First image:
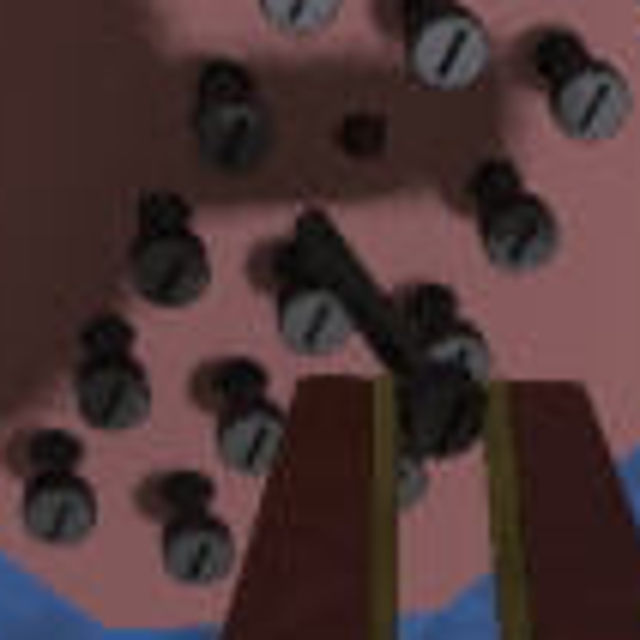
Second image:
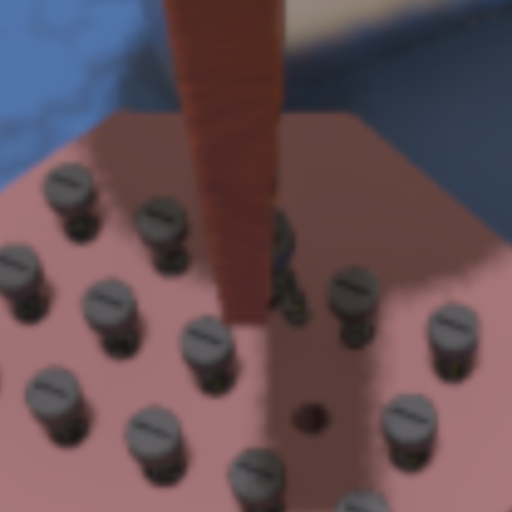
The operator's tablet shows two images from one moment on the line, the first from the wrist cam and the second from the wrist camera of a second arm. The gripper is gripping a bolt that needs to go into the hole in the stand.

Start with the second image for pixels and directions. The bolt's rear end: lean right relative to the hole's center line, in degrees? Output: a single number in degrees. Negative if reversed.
-5
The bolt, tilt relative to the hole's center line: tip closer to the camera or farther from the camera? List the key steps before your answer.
If it were straight, the bolt would be seen about 30° from end-on
It's seen about 19° from end-on
Its rear end leans 30 - 19 = 11° closer to the camera, so its tip points farther from the camera
Final answer: farther
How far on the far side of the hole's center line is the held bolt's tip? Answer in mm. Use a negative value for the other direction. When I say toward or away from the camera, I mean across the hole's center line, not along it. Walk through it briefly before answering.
The second image: tip at [298, 315], hole at [312, 417]
The first image: tip at [310, 226], hole at [362, 138]
Let g be the gap along the axis, d the offset away from the second image's camera, and s the offset to the right in the second image
s ≈ 0.1 mm
In the second image it looks 14.2 mm out along the axis: 0.45 g + 0.89 d = 14.2
In the first image it looks 6.0 mm out along the axis: 0.44 g - 0.16 d - 0.88 s = 6.0
Solving: g = 16.6 mm, d = 7.6 mm
Final answer: 7.6
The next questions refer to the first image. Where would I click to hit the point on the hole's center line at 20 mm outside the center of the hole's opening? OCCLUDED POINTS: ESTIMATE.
[395, 228]
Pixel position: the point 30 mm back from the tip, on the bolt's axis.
[438, 405]
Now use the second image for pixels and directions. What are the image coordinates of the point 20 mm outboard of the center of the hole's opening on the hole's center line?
[302, 350]
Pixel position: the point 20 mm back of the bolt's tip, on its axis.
[275, 267]
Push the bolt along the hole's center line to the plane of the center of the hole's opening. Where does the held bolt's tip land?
[306, 371]
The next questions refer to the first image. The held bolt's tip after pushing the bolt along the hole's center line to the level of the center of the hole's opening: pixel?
[289, 151]
